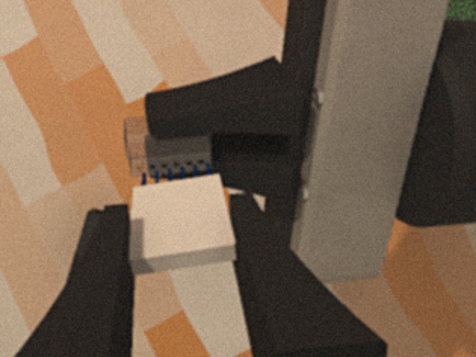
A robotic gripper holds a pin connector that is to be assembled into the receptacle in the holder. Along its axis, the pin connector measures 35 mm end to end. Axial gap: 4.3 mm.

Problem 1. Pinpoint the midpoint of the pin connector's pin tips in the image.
(175, 169)

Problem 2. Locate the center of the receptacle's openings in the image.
(170, 165)

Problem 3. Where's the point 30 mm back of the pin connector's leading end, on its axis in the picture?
(182, 243)

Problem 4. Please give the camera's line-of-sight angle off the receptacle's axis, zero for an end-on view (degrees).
35°

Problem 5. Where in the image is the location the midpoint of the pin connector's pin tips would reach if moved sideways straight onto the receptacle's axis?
(171, 175)

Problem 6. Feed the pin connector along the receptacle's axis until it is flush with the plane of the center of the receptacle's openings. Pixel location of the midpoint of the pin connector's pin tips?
(174, 160)

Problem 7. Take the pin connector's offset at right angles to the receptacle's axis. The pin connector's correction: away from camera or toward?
Away from the camera.

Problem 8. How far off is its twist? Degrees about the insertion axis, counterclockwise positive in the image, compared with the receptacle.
+4

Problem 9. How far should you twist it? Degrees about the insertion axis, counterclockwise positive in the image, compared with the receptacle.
-4

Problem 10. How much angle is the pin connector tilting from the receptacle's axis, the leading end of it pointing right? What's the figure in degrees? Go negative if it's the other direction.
1

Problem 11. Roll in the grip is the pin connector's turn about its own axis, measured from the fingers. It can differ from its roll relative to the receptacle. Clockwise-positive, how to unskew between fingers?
+4°

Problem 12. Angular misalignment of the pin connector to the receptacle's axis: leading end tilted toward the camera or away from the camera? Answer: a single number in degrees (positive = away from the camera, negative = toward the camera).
5

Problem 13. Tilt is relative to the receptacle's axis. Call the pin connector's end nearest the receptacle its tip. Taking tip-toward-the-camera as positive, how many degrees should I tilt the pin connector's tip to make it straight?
5 degrees

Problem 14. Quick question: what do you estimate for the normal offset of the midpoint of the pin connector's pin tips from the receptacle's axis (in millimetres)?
2.1 mm
